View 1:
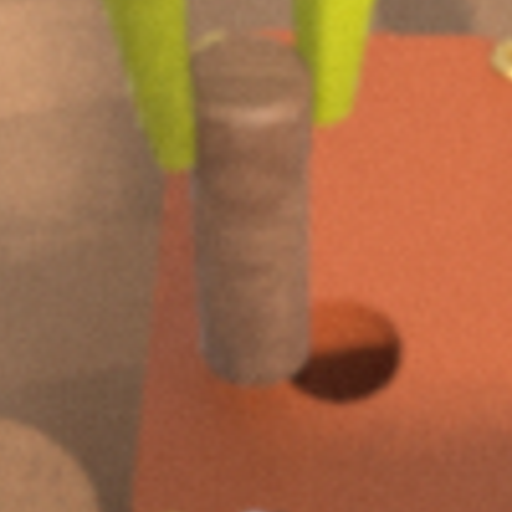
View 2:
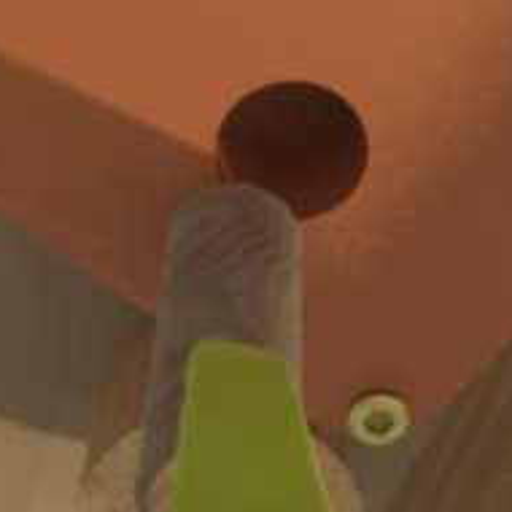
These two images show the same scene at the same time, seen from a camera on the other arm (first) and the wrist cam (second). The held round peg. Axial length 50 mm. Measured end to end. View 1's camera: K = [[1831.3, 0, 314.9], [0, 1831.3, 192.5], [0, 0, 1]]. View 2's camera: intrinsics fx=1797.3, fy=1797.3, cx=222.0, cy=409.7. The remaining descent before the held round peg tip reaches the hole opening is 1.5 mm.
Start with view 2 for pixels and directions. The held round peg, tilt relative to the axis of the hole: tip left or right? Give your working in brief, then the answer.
Tip at [234, 238]
20 mm back along its center line: [228, 330]
If it were straight, that would be at [236, 337]
The difference has a component of 7.2 px left
At about 10.45 px/mm, that's 7.2 / 10.45 = 0.7 mm
Its rear end leans asin(0.7 / 20) = 2° that way, so its tip points right
Final answer: right
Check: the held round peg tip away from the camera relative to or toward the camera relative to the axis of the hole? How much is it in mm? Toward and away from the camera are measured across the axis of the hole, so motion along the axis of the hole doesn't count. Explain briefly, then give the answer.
View 2: tip at [234, 238], hole at [291, 152]
View 1: tip at [254, 348], hole at [340, 350]
Let g be the gap along the axis, d the offset away from view 2's camera, and s the offset to the right in view 2
s ≈ -6.2 mm
In view 2 it looks 8.4 mm out along the axis: 0.43 g + 0.9 d + 0.03 s = 8.4
In view 1 it looks 0.0 mm out along the axis: 0.55 g - 0.55 d - 0.64 s = 0.0
Solving: g = 1.6 mm, d = 8.8 mm
Final answer: 8.8 mm away
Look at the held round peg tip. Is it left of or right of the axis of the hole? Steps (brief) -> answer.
Tip at [234, 238], hole at [291, 152]
Gap along the axis ≈ 1.5 mm
Pushed straight in, it lands at [234, 231]
Its miss has a component of 59.8 px left
Scale that way ≈ 9.58 px/mm
Offset = 59.8 / 9.58 = 6.2 mm
Final answer: left
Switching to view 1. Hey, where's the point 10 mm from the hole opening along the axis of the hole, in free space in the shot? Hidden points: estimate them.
[340, 305]
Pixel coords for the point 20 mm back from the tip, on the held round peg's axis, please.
[252, 247]
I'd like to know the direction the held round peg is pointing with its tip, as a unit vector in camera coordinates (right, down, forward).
[-0.01, 0.65, 0.76]
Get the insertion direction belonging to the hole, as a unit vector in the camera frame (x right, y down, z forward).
[0.00, 0.61, 0.79]
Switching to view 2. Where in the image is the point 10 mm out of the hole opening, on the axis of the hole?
[294, 197]
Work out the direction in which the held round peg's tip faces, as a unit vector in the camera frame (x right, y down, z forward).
[0.04, -0.52, 0.85]
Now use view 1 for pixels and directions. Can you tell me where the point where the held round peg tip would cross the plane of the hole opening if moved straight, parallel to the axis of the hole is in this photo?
[255, 354]
